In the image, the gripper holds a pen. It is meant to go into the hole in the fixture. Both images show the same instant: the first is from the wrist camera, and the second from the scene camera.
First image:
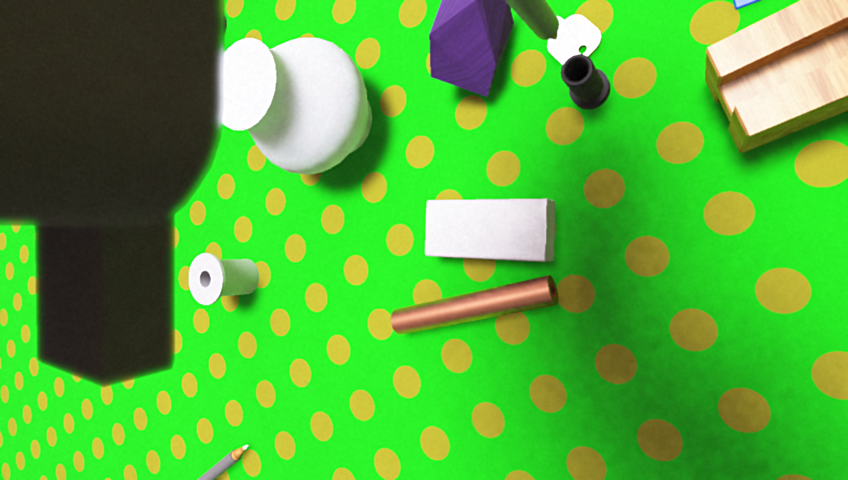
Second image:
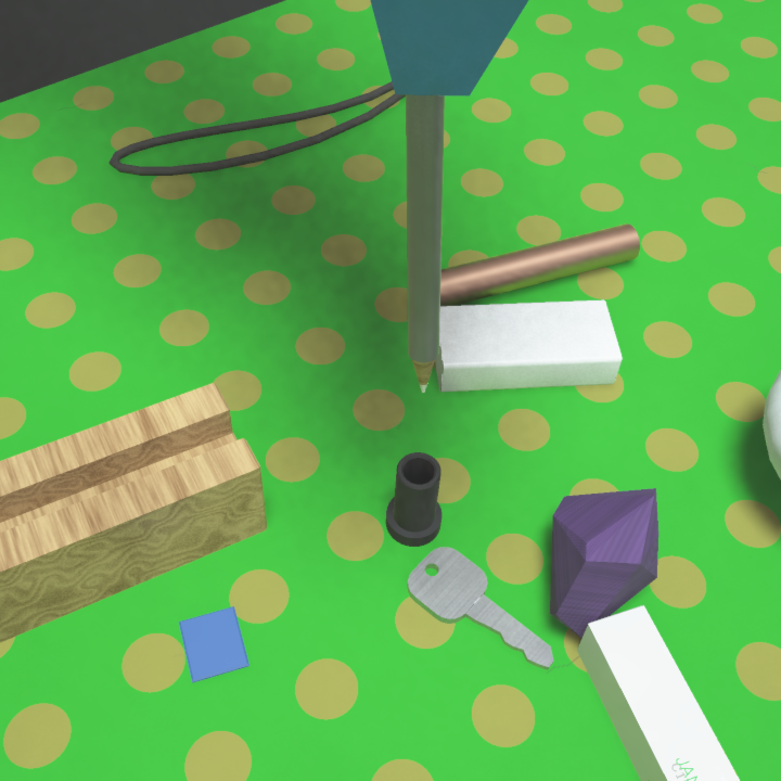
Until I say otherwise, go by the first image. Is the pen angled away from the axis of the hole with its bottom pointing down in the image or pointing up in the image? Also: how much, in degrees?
Up, 7°
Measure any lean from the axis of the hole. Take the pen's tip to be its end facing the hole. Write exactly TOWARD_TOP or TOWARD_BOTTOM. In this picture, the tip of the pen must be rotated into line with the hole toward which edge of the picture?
TOWARD_BOTTOM
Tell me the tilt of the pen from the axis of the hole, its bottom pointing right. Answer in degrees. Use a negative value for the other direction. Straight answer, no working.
-2
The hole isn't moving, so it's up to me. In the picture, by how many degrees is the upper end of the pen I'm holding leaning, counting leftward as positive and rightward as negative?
-2°
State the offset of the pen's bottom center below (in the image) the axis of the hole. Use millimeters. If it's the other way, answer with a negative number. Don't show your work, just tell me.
1.1
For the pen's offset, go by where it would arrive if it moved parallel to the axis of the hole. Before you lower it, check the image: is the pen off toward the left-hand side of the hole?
No
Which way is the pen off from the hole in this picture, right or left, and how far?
Right, 0.8 mm
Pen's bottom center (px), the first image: [556, 38]
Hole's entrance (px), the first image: [576, 69]
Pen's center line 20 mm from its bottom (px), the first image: [541, 19]
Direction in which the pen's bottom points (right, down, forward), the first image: [0.44, -0.11, 0.89]
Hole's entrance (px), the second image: [418, 469]
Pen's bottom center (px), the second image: [423, 391]
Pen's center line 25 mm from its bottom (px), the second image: [423, 315]
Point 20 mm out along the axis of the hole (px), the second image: [423, 426]
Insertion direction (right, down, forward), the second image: [-0.04, 0.62, 0.78]
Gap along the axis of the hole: 33.2 mm
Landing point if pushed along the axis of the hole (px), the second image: [415, 466]
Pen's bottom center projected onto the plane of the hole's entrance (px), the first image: [578, 72]
